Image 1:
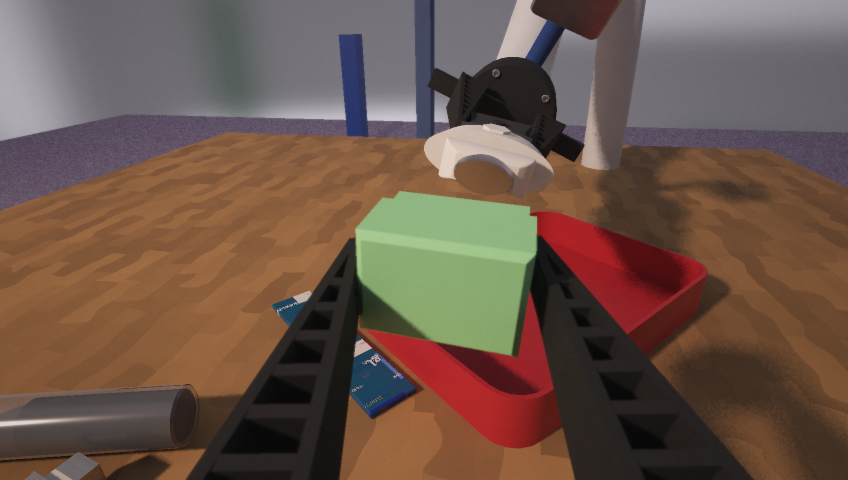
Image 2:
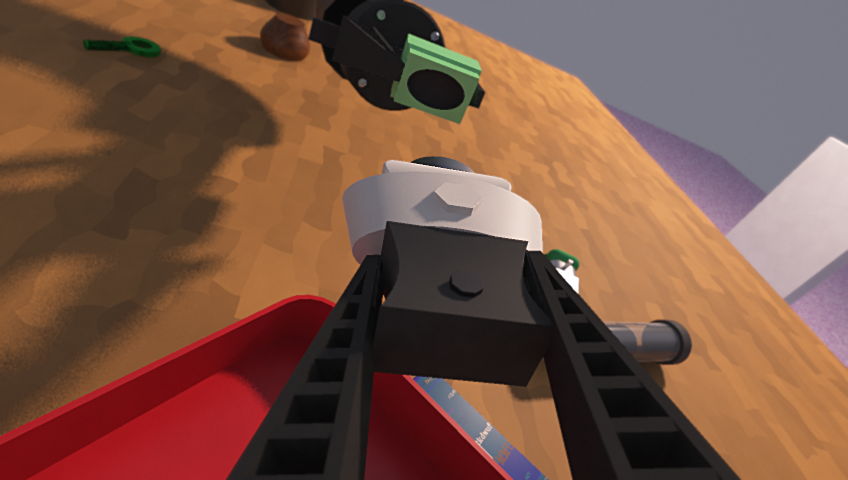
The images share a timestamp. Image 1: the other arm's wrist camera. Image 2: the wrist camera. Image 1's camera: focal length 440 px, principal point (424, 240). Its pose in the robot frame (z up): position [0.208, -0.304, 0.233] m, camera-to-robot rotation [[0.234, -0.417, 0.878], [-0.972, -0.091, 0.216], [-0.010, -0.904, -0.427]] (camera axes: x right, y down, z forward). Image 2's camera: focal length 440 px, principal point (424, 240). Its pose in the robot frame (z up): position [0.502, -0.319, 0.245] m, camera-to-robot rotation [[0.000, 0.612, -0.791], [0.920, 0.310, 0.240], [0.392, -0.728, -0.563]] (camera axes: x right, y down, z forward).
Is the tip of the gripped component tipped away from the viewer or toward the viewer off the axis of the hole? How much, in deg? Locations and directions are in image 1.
1 deg toward
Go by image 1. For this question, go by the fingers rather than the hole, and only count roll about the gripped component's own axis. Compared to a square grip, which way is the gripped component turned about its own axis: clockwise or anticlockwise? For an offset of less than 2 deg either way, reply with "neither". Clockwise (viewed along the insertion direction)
Clockwise
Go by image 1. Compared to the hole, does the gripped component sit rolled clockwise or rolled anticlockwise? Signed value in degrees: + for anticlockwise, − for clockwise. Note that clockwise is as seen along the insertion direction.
9
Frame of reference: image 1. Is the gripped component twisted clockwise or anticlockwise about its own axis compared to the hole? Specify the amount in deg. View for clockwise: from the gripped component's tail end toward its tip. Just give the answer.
9 deg anticlockwise
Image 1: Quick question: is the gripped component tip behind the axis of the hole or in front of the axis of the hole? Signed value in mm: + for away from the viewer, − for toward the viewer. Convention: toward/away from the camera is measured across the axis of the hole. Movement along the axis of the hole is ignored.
6.7
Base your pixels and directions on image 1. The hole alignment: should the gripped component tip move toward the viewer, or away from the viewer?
Toward
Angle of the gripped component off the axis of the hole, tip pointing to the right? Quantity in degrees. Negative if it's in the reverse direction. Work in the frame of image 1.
1
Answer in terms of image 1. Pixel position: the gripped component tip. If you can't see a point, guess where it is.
(482, 178)
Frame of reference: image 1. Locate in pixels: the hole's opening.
(459, 238)
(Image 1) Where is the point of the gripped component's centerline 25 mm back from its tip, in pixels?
(488, 160)
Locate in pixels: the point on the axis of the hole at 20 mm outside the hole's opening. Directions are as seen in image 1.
(470, 208)
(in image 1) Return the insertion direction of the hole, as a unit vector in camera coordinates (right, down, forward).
[-0.23, 0.44, -0.87]
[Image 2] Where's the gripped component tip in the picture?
(440, 175)
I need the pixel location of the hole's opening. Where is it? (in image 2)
(436, 90)
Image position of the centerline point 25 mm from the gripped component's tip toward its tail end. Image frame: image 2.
(444, 218)
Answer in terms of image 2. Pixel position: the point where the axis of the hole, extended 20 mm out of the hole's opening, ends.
(437, 105)
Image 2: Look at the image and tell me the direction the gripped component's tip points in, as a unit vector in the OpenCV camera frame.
[-0.03, -0.60, 0.80]
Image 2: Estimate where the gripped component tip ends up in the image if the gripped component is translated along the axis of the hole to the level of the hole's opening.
(433, 105)
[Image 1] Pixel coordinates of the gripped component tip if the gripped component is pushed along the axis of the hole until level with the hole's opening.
(452, 260)
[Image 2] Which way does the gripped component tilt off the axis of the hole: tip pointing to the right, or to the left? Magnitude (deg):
1 deg left
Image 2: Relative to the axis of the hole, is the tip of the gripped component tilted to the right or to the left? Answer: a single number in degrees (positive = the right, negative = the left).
-1
